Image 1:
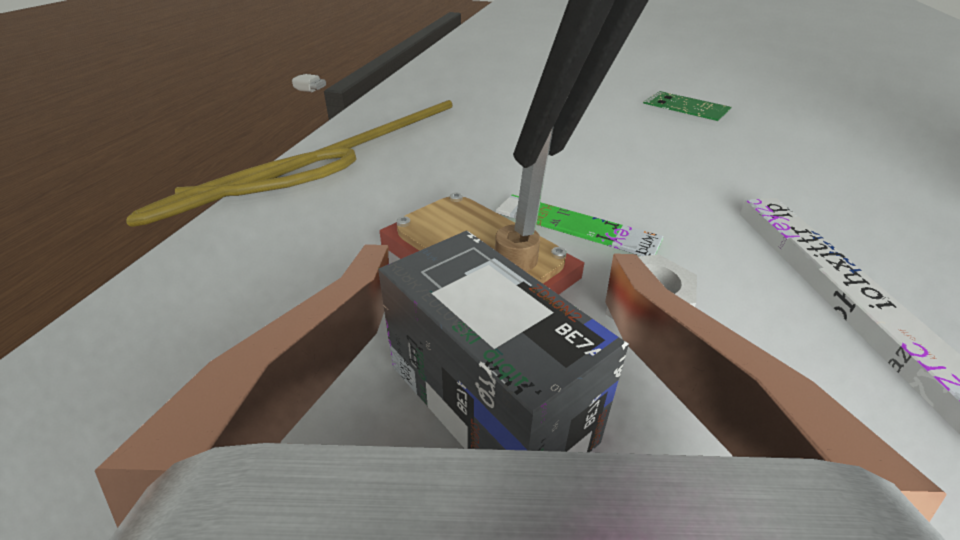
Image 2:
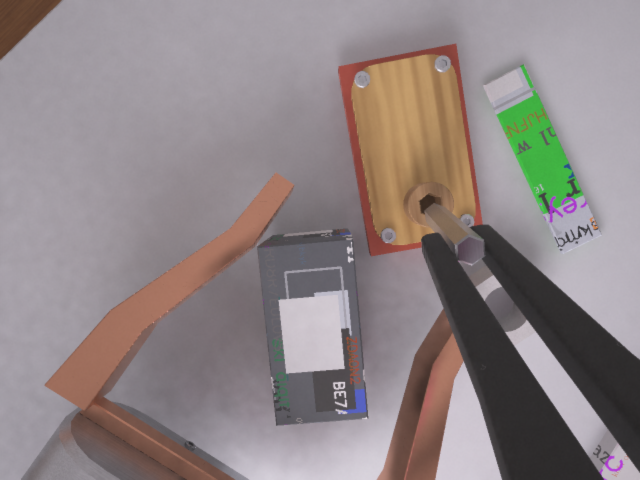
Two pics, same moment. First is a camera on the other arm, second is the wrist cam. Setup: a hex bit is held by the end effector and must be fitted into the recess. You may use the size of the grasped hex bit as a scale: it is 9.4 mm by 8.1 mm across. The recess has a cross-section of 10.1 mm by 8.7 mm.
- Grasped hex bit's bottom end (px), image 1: [524, 229]
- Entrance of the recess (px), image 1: [517, 236]
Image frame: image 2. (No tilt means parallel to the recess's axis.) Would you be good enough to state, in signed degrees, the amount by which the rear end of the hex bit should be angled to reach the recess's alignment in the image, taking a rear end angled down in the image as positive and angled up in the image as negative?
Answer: -8°
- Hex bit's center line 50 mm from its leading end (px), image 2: [465, 245]
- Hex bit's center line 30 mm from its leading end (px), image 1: [534, 169]
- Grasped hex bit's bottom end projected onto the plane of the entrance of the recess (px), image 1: [524, 239]
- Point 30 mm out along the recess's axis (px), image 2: [450, 206]
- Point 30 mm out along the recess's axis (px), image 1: [522, 171]
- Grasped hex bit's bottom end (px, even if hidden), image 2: [435, 214]
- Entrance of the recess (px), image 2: [431, 204]
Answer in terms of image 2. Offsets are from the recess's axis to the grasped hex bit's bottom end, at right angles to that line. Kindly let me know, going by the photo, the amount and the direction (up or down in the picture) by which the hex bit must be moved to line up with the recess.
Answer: Up, 4 mm
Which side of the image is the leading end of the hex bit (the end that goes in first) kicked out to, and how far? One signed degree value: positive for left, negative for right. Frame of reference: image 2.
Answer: -3°
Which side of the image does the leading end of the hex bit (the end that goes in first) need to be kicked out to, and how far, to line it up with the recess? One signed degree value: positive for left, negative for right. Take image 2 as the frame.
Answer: 3°
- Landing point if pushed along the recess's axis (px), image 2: [432, 213]
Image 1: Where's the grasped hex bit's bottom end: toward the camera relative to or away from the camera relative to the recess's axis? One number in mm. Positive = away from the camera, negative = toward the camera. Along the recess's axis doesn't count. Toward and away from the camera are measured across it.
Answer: -2
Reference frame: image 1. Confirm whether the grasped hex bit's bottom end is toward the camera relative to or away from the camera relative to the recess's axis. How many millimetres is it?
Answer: Toward, 2 mm
